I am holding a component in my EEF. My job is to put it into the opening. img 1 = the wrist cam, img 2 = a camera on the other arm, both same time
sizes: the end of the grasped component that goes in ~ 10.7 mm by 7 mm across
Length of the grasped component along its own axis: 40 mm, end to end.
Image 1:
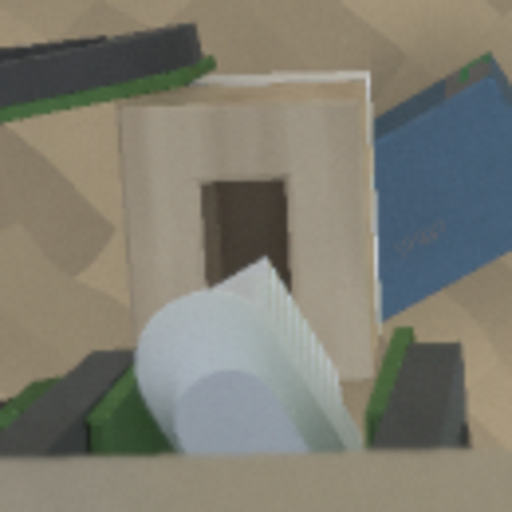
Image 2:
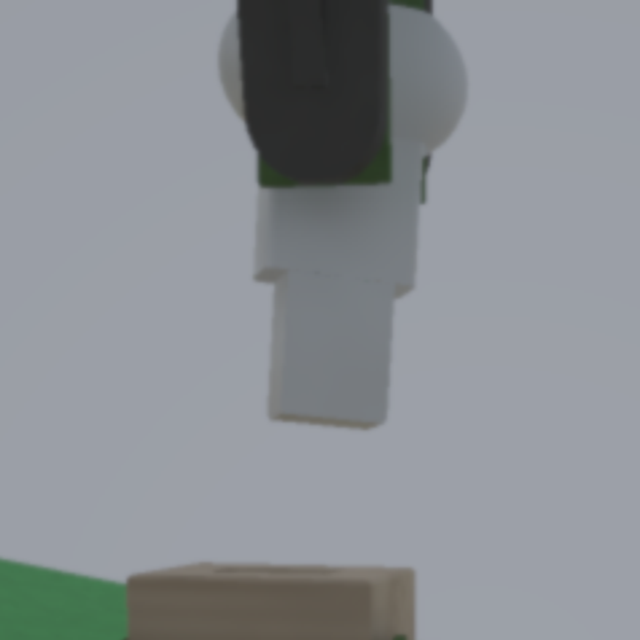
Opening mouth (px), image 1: (245, 246)
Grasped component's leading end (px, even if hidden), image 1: (262, 334)
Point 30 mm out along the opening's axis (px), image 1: (207, 322)
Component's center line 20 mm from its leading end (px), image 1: (269, 405)
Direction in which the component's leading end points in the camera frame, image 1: [-0.13, -0.27, 0.95]
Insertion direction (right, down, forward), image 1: [-0.02, -0.25, 0.97]
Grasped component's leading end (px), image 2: (326, 421)
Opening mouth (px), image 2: (278, 570)
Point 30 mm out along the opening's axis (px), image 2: (275, 262)
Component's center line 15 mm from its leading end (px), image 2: (334, 270)
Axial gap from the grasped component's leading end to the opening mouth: 14.8 mm
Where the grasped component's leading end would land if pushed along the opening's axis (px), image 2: (327, 570)
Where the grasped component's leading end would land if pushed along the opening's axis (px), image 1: (277, 296)
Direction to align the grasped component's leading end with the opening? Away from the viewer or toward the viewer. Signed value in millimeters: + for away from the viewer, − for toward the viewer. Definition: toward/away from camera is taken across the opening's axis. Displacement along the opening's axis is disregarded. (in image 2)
-1.1
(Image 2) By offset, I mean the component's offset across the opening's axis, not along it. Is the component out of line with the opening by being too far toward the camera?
No
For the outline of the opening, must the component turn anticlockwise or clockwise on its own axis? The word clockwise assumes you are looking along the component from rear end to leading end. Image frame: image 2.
Clockwise
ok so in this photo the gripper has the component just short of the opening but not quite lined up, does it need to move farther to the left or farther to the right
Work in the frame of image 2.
farther to the left
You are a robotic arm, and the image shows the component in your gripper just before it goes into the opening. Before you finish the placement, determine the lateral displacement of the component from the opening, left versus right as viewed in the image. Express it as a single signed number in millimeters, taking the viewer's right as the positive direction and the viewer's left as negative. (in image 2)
+4.9 mm
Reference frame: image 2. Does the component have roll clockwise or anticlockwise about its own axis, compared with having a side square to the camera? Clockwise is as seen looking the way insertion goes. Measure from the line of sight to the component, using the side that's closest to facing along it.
Anticlockwise
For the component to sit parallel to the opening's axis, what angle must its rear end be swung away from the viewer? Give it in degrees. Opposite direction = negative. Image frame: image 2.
-5
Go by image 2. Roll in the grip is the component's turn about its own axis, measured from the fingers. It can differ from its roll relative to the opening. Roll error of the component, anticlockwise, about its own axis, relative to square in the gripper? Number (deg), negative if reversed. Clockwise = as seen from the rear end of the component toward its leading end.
+28
